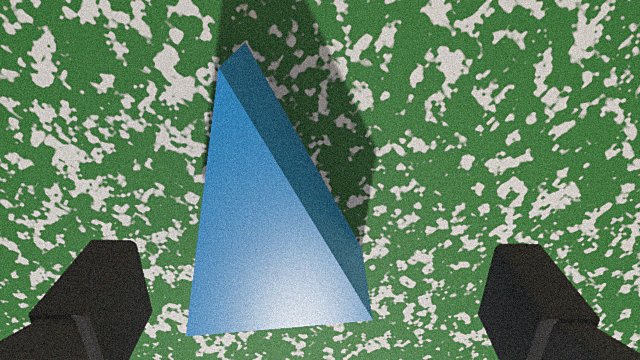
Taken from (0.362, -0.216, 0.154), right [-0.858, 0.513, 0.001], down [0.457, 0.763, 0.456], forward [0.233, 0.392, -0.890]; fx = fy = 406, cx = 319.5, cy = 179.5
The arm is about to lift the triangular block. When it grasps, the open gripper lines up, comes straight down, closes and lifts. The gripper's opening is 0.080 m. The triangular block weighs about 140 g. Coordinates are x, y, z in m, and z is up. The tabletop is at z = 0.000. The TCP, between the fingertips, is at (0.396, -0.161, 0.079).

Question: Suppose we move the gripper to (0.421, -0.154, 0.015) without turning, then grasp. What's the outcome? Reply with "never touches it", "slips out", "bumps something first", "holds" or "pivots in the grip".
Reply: holds

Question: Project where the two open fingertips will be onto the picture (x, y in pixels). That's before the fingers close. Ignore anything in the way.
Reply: (172, 206) and (373, 208)

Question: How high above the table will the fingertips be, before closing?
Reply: 0.015 m
